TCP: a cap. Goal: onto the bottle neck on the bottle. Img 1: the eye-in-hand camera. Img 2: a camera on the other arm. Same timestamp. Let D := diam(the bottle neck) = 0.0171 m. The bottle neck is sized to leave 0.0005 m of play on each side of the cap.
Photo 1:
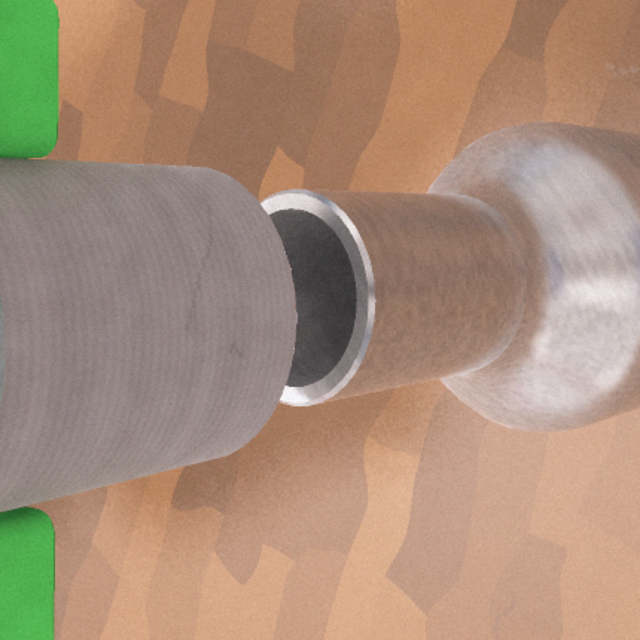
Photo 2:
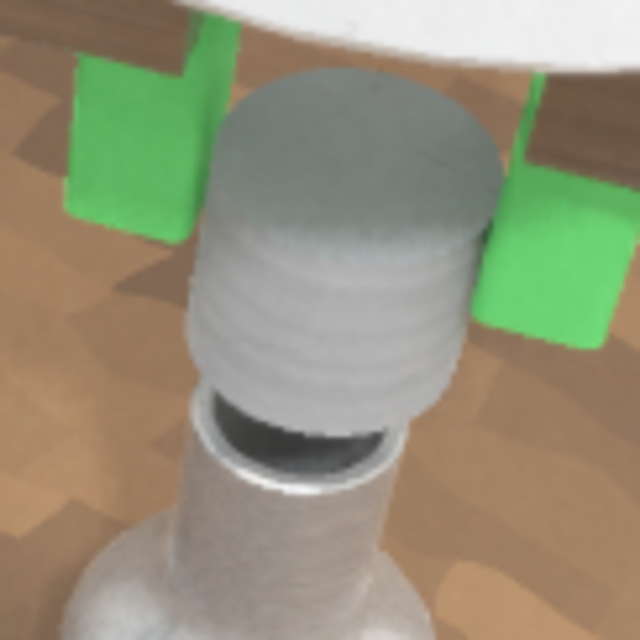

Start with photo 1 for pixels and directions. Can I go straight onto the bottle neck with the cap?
Yes. It's lined up and straight, so guide it straight on.
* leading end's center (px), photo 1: (196, 312)
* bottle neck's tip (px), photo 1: (290, 297)
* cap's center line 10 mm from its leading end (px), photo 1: (48, 326)
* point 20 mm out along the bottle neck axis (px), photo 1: (17, 321)
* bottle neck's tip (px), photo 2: (299, 409)
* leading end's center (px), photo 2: (320, 338)
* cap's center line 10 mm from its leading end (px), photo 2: (341, 244)
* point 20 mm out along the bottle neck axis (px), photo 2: (338, 225)
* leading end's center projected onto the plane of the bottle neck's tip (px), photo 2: (305, 410)
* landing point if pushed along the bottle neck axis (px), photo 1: (291, 303)

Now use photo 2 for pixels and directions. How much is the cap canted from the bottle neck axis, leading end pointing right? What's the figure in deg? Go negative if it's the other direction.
-0.3
